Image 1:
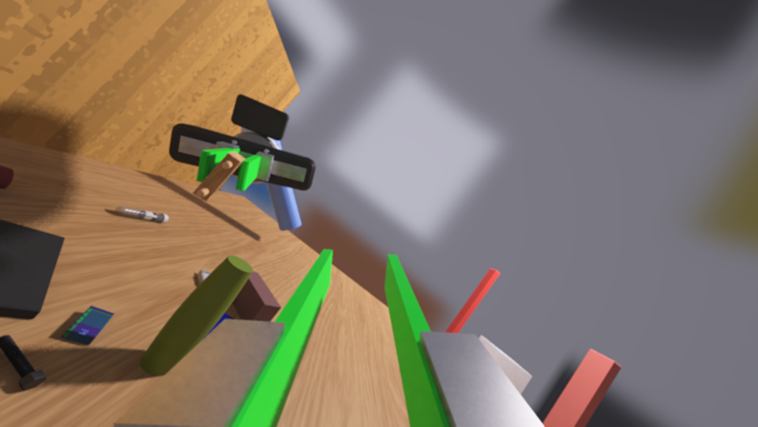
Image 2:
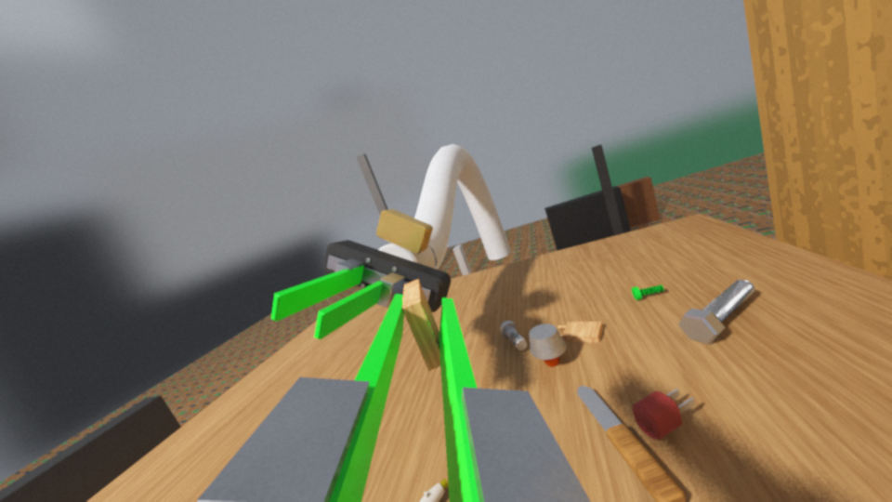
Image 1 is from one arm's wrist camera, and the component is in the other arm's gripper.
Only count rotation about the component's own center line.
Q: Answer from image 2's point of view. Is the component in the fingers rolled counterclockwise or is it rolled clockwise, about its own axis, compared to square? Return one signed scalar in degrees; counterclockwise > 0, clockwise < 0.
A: +26

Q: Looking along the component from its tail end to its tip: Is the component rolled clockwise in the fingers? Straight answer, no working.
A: No

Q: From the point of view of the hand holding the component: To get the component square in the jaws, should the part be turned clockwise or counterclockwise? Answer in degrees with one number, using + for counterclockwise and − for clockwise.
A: -26
